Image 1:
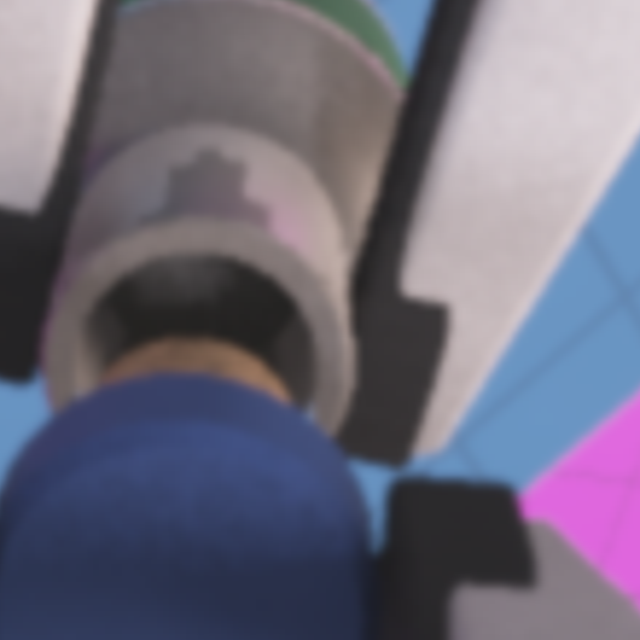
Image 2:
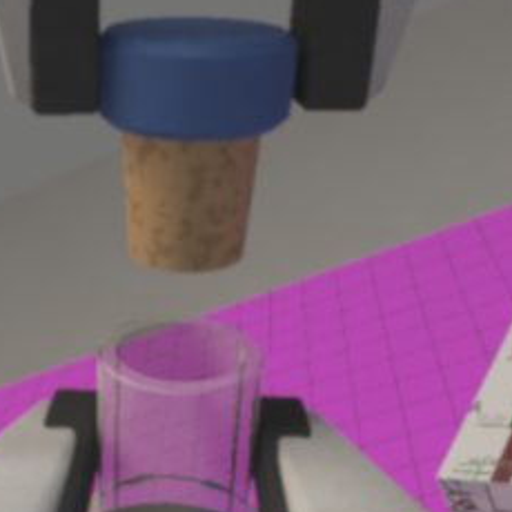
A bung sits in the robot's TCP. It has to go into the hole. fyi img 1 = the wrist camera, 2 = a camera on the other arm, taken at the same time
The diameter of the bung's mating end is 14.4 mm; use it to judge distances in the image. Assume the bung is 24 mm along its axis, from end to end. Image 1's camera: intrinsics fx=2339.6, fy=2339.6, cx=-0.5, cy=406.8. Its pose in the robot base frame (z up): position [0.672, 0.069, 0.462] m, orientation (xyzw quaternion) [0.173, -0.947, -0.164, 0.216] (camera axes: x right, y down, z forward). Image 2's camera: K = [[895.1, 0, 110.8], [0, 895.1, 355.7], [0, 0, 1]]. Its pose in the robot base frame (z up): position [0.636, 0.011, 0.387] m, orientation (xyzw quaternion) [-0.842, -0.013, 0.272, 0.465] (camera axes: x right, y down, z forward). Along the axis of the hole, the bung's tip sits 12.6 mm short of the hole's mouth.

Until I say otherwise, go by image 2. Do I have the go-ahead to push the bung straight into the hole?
Yes. It's lined up and straight, so slide it straight in.
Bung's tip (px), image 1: (188, 443)
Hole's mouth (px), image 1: (195, 367)
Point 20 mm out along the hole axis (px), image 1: (186, 490)
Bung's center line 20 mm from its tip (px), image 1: (177, 588)
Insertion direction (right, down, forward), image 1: [0.10, -0.35, 0.93]
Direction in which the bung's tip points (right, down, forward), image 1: [0.10, -0.35, 0.93]
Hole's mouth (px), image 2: (180, 350)
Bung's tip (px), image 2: (185, 250)
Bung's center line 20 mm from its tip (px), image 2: (194, 67)
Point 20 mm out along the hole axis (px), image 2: (188, 187)
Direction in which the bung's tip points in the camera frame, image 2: [0.00, 0.88, 0.47]
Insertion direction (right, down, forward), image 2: [-0.01, 0.88, 0.47]
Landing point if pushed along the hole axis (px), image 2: (180, 349)
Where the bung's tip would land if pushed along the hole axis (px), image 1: (194, 369)
